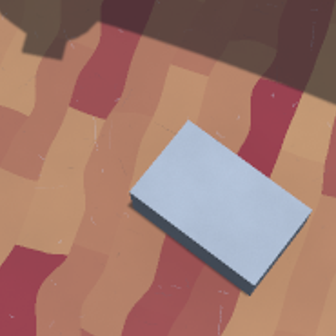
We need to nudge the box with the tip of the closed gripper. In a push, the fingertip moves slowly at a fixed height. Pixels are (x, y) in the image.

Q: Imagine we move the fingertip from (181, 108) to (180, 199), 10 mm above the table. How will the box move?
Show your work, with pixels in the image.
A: In the image, it goes mostly down.
The center of mass is at (219, 209).
The push's line passes left of the center of mass.
Pushing down, left of the center of mass, turns it counterclockwise.
Answer: It slides, and turns counterclockwise by about 20° (seen from above).
